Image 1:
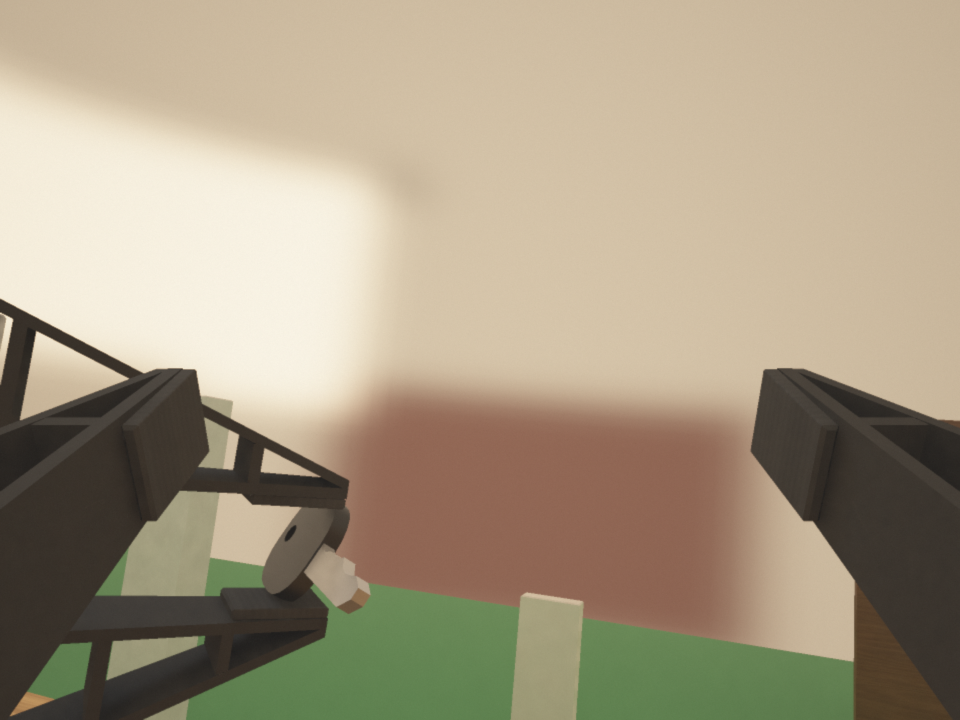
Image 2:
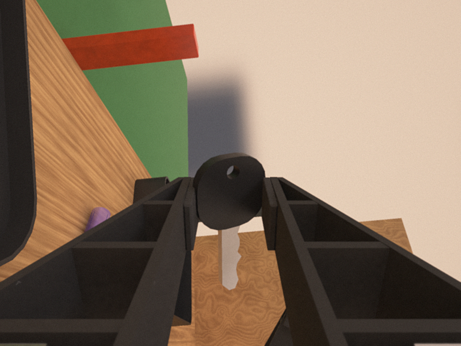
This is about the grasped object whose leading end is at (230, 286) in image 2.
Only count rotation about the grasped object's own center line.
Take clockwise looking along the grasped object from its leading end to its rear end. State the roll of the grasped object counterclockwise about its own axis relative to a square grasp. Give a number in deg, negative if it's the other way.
-28
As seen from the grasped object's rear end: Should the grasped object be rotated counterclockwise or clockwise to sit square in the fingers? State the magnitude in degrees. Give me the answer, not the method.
Clockwise, 28°
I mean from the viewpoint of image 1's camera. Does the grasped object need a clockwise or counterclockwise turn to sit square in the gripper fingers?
Counterclockwise
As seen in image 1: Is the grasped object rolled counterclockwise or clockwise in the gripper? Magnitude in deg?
Clockwise, 28°
